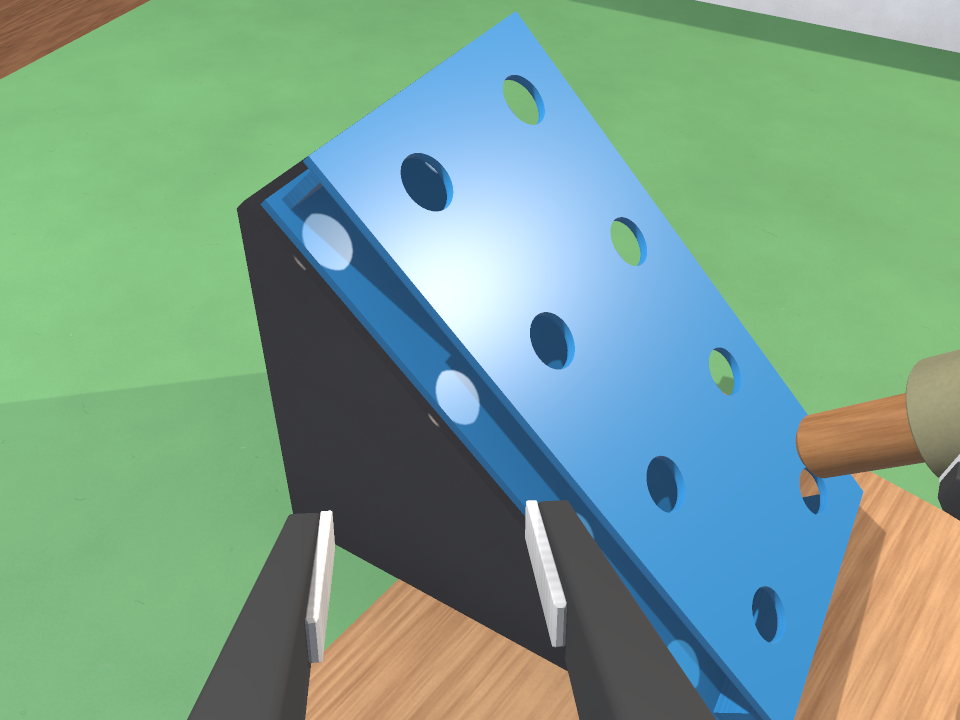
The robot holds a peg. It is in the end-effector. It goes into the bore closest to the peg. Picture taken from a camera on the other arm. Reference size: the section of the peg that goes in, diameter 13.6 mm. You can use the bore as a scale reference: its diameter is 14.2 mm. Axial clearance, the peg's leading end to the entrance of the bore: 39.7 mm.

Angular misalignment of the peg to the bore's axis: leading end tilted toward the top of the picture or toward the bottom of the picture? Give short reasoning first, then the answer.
Leading end at [810, 447]
30 mm back along its center line: [951, 420]
If it were straight, that would be at [954, 413]
The difference has a component of 6.1 px toward the bottom of the picture
At about 5.5 px/mm, that's 6.1 / 5.5 = 1.1 mm
Its back end leans asin(1.1 / 30) = 2° that way, so its leading end points toward the top of the picture
=> Up
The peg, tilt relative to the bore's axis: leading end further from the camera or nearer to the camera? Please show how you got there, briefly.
If it were straight, the peg would be seen about 60° from end-on
It's seen about 56° from end-on
Its back end leans 60 - 56 = 4° nearer to the camera, so its leading end points further from the camera
=> Further
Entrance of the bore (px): [666, 484]
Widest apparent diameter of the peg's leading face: 48 px
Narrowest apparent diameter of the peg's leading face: 28 px
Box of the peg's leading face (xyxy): [795, 424, 825, 471]
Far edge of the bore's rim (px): [683, 479]
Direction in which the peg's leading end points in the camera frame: [-0.56, 0.25, 0.79]
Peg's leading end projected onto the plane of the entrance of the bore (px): [667, 481]
